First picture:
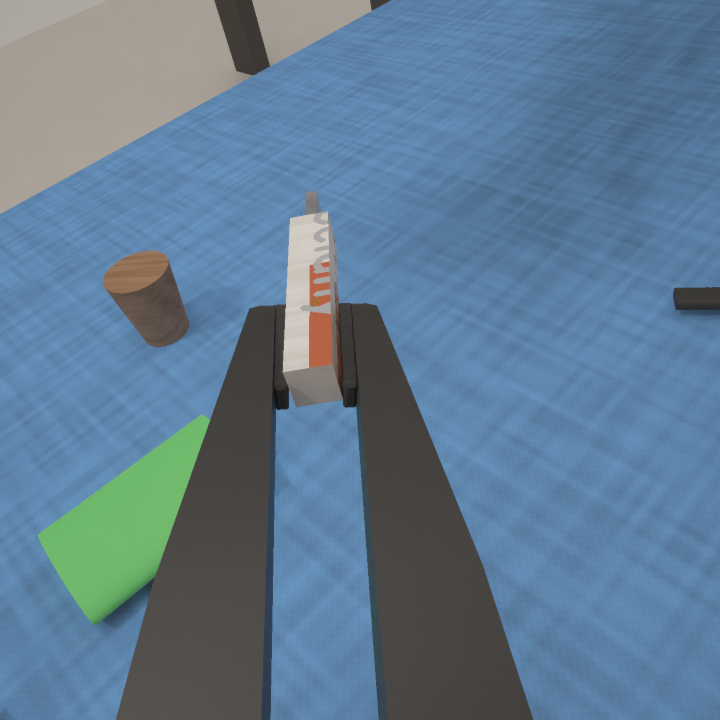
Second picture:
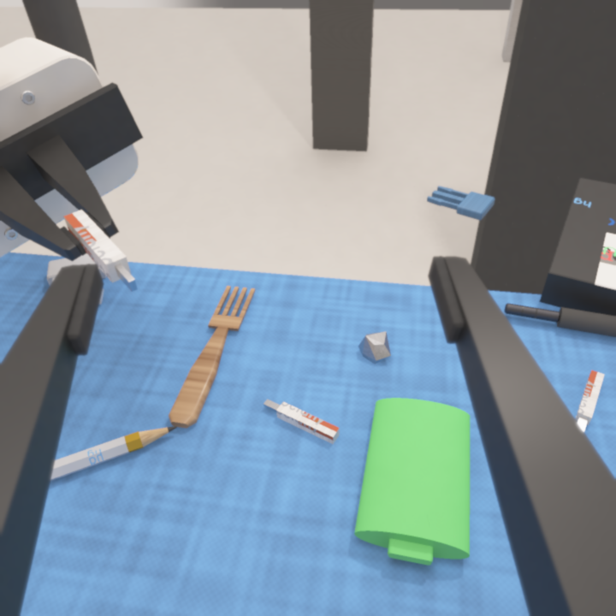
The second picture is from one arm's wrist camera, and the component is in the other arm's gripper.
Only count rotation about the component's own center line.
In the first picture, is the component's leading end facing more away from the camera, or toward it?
away
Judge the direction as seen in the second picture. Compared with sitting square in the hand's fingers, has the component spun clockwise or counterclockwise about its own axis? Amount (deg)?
clockwise, 12 degrees
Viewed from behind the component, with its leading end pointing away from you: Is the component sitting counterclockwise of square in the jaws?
yes
